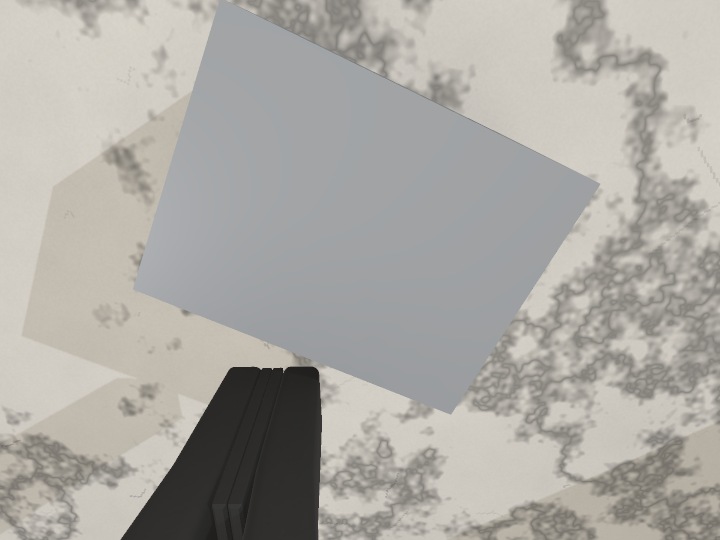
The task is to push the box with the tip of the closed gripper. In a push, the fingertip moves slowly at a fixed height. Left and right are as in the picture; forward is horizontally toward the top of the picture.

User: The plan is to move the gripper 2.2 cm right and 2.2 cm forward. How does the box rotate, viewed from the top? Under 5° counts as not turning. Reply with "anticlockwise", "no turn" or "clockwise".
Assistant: anticlockwise
